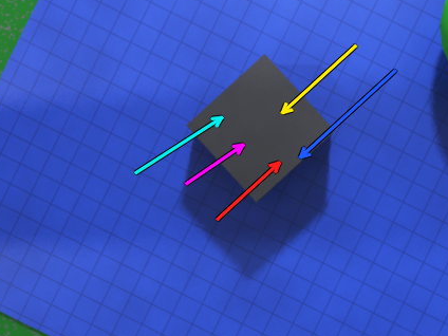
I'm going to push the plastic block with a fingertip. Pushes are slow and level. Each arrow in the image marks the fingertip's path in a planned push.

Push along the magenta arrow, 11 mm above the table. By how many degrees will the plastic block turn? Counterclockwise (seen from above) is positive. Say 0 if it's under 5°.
0
